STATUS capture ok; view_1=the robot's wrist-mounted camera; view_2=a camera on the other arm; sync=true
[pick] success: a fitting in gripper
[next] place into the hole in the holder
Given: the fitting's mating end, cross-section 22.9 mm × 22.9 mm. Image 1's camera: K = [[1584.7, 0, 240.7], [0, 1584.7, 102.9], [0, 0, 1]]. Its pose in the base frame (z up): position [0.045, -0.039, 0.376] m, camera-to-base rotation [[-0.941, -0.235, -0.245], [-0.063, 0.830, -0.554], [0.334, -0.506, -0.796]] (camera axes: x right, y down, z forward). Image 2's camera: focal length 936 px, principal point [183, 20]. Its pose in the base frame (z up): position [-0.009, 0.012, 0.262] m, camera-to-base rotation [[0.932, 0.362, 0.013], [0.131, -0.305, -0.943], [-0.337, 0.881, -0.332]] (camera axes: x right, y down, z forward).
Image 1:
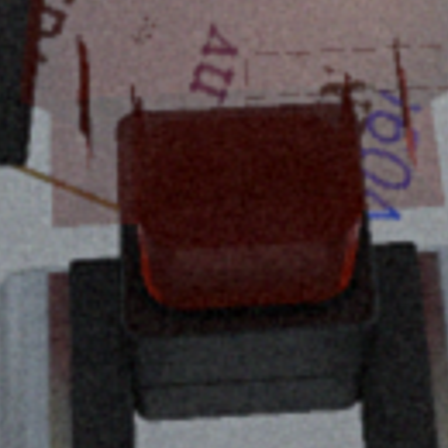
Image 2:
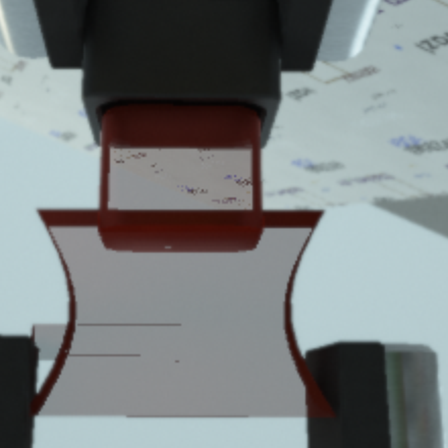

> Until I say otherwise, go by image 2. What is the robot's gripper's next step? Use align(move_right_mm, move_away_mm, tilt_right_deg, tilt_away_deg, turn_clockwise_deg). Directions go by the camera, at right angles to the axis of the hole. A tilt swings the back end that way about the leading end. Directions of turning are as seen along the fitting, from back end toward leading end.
align(0.0, 0.0, 0, 0, 0)

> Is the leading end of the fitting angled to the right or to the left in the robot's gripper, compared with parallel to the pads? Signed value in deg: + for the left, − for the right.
0

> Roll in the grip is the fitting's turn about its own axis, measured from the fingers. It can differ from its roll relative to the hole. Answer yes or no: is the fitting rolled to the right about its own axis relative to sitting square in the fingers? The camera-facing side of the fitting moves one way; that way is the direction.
no
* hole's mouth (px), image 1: [244, 214]
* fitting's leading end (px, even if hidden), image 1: [244, 213]
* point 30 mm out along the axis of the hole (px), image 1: [247, 81]
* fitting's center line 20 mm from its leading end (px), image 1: [245, 128]
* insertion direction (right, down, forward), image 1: [-0.01, 0.48, 0.87]
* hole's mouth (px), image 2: [181, 125]
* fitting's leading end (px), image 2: [180, 127]
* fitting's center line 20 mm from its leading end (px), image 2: [180, 262]
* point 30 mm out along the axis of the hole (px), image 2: [178, 333]
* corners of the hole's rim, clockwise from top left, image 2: [97, 100], [265, 102], [252, 146], [108, 145]
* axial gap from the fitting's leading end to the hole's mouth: 0.2 mm
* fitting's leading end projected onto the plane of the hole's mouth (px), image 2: [180, 125]
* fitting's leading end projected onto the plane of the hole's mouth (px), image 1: [244, 214]

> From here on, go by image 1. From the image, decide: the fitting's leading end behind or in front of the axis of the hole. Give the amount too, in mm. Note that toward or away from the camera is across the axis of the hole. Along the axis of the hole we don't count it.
0.0 mm

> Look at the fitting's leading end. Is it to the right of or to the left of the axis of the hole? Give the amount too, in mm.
0.0 mm
